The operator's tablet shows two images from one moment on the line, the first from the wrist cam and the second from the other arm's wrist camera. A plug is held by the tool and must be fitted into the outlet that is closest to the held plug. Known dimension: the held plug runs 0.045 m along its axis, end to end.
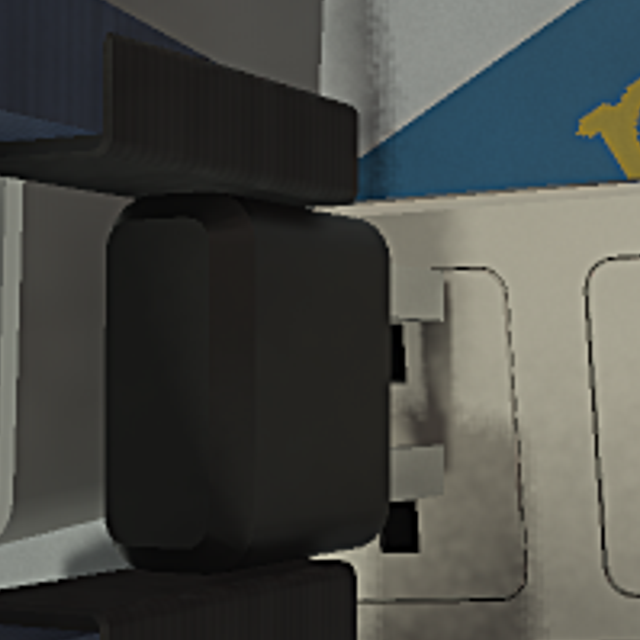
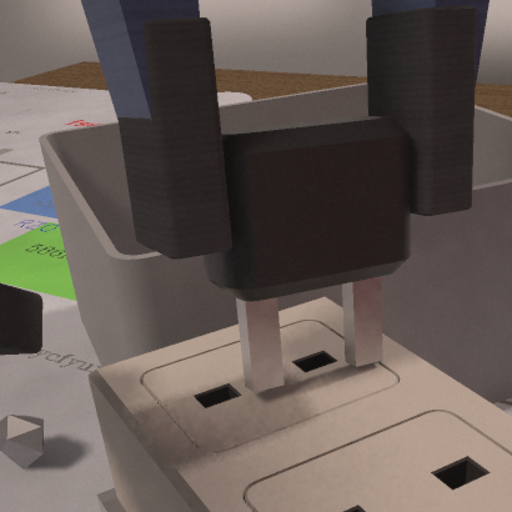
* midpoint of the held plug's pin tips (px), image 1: [432, 383]
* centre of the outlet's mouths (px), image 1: [391, 439]
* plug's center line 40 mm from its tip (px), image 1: [198, 382]
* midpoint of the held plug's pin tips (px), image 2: [315, 375]
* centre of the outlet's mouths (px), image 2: [267, 377]
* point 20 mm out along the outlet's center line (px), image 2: [259, 284]
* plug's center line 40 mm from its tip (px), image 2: [302, 157]
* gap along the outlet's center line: 1.4 mm
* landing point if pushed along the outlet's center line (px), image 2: [316, 381]
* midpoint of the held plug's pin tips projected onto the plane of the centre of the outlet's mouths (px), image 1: [437, 382]
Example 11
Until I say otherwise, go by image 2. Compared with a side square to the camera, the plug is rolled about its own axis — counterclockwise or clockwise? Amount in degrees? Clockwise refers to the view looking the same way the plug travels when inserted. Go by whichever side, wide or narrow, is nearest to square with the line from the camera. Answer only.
counterclockwise, 28°
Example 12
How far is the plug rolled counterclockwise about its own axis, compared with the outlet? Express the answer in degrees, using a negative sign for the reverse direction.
-3
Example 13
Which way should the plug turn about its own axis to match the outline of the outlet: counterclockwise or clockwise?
counterclockwise
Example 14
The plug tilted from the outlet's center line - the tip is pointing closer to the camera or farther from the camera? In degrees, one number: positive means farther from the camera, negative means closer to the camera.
-10
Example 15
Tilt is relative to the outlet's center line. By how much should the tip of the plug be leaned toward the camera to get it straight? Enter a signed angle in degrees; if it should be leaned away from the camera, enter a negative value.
-10°
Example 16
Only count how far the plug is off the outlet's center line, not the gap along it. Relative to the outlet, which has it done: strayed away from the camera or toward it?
toward
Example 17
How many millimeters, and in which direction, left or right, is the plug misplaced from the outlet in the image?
9.5 mm, right
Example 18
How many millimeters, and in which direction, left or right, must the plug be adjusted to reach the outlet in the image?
9.5 mm, left
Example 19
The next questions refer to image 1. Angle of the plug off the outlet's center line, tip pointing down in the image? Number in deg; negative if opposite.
6
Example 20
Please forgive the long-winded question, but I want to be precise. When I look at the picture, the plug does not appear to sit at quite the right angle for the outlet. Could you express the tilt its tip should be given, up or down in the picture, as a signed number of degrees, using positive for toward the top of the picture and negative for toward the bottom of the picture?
+6°
